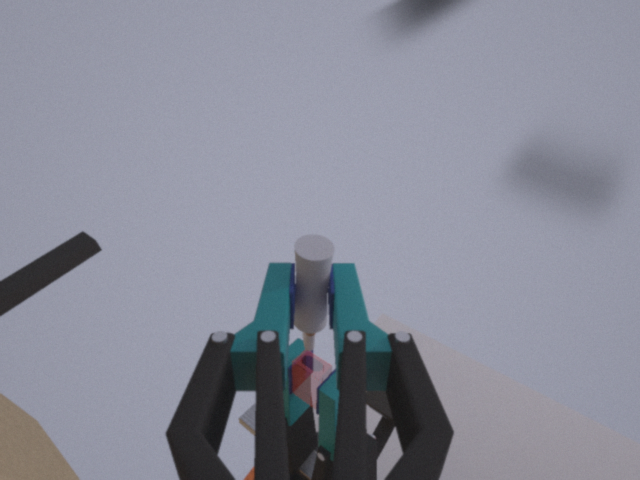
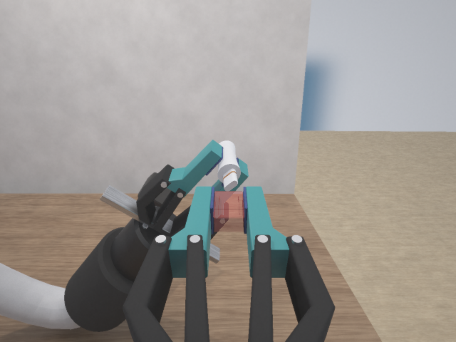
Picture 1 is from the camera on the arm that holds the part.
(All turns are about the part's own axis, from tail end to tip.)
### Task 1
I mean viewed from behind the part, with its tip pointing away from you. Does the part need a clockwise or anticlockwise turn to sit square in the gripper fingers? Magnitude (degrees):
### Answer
Clockwise, 9.9 degrees
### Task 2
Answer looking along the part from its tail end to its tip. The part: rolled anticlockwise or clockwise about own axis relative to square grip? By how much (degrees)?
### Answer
Anticlockwise, 9.9 degrees
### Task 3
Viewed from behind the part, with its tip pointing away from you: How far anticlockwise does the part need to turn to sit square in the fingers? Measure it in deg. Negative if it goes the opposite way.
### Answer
-9.9
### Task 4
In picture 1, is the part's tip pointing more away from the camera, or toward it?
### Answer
Away
